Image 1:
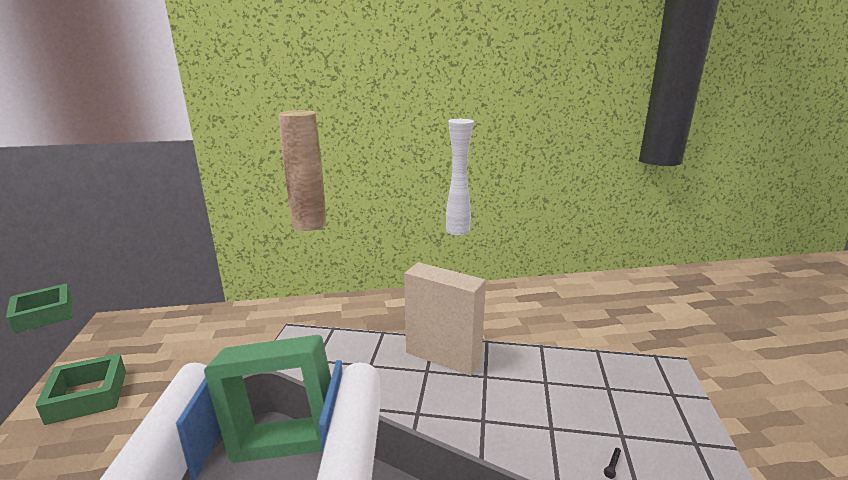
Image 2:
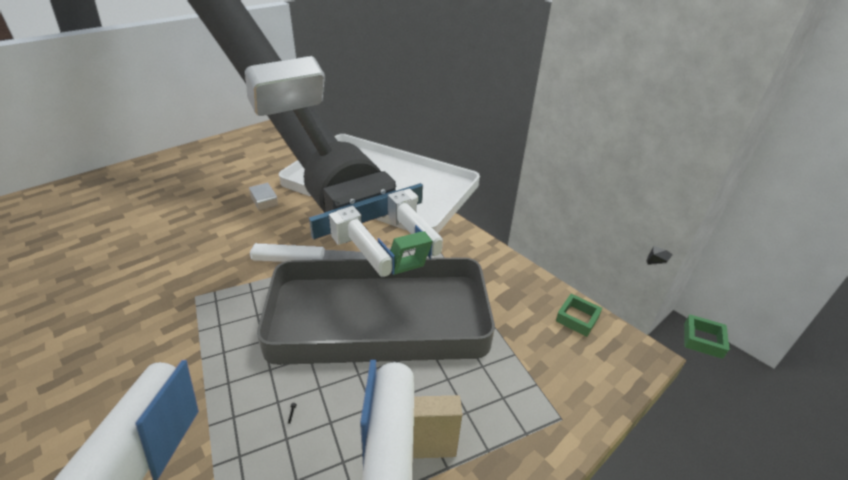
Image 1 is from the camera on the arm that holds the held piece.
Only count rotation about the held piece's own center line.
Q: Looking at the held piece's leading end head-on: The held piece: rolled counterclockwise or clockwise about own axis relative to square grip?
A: Clockwise

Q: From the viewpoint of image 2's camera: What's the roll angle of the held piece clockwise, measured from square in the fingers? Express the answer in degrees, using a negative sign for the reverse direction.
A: 8.9
